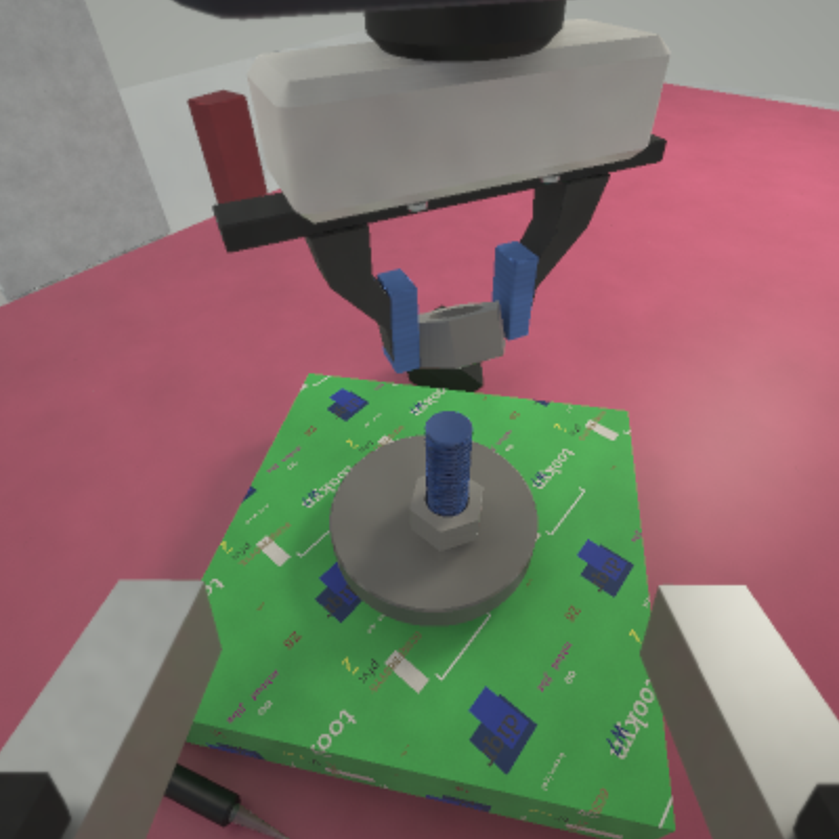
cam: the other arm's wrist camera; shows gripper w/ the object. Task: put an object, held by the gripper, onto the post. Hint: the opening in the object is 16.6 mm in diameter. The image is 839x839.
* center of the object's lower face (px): (462, 355)
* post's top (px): (448, 426)
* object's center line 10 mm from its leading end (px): (457, 323)
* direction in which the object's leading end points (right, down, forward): [0.19, 0.94, 0.30]
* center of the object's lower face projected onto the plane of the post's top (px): (460, 406)
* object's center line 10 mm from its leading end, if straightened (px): (464, 329)
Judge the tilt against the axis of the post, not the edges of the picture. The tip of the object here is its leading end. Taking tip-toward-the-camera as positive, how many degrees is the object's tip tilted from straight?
26.1 degrees
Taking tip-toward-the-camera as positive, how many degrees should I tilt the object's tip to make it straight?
-26.1 degrees
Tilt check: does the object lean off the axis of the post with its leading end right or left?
right
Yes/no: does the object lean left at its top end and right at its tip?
yes
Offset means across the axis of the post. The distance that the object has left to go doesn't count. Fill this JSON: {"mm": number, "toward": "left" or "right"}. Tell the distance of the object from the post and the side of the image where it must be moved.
{"mm": 3.6, "toward": "left"}
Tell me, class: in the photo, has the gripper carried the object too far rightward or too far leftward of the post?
It has carried it too far rightward.
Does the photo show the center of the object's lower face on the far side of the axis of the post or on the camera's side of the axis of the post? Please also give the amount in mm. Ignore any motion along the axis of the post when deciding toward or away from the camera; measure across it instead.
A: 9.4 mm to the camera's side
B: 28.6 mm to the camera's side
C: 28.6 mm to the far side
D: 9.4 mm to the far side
D
